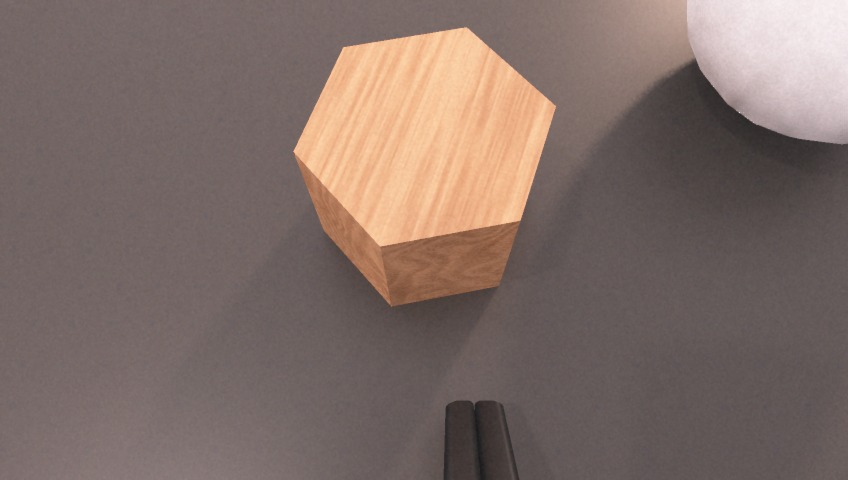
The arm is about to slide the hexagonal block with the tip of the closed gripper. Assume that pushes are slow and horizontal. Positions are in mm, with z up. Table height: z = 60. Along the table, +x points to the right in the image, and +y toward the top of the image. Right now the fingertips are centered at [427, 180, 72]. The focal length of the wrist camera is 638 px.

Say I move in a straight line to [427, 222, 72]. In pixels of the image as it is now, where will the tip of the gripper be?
[468, 230]

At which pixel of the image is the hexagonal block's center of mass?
[426, 175]

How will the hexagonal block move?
It slides, and turns counterclockwise by about 10° (seen from above).
